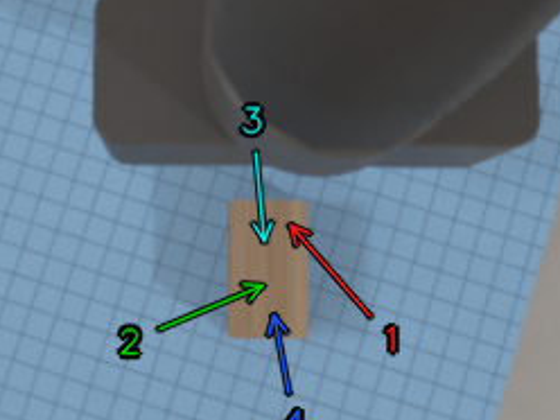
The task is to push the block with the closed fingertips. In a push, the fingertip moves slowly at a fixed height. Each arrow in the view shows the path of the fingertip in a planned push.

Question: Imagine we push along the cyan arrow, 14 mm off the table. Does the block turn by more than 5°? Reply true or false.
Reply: false
